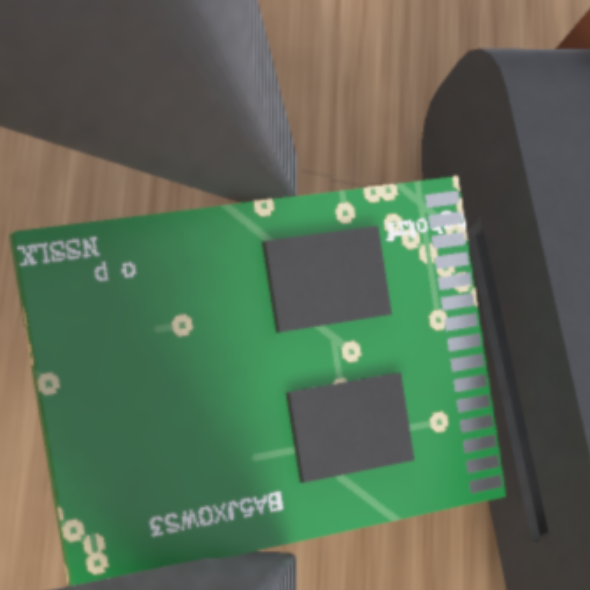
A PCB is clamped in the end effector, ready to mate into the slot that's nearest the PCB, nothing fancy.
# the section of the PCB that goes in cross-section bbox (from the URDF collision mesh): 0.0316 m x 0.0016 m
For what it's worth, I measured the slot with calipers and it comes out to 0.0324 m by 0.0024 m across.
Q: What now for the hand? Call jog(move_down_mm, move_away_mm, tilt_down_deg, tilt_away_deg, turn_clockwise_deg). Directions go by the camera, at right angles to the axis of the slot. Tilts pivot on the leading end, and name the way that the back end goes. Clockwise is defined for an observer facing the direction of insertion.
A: jog(4.1, 2.2, -6, 4, -18)
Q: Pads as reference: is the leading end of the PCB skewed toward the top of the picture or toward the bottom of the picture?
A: Up
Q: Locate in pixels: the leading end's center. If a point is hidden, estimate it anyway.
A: (479, 337)
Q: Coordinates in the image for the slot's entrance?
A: (506, 377)
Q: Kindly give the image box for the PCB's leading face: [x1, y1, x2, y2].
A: [450, 176, 507, 496]
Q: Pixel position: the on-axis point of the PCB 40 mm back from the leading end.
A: (89, 404)
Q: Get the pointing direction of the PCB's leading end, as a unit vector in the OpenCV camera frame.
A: [0.92, -0.17, 0.36]
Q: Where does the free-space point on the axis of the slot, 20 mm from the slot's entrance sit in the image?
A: (319, 389)
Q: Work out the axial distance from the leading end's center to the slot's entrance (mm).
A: 3.9 mm
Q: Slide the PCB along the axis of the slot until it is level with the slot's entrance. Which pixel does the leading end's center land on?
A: (514, 335)
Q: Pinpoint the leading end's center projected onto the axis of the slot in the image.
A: (471, 379)
